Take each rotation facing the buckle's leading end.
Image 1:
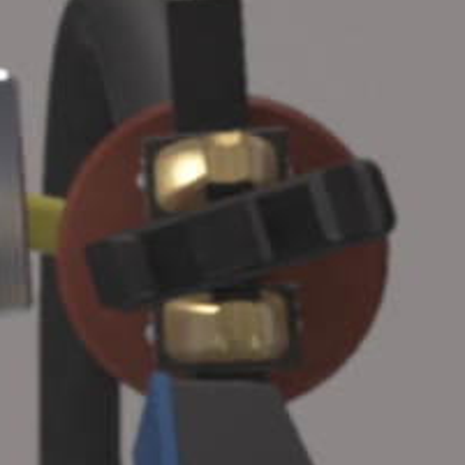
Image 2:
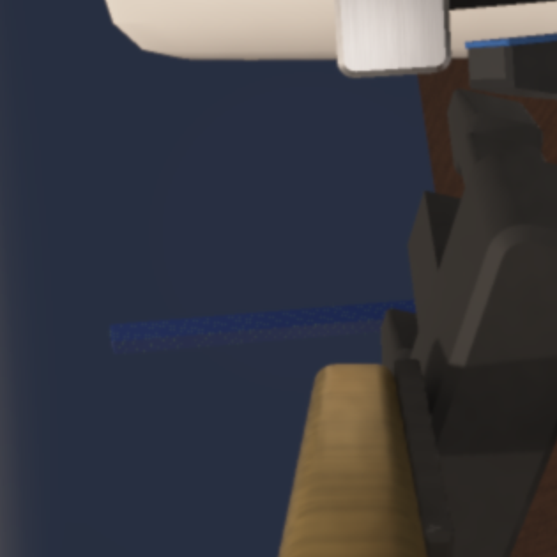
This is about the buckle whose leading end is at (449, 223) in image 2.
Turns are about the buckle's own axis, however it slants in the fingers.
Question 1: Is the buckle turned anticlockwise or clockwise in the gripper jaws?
anticlockwise
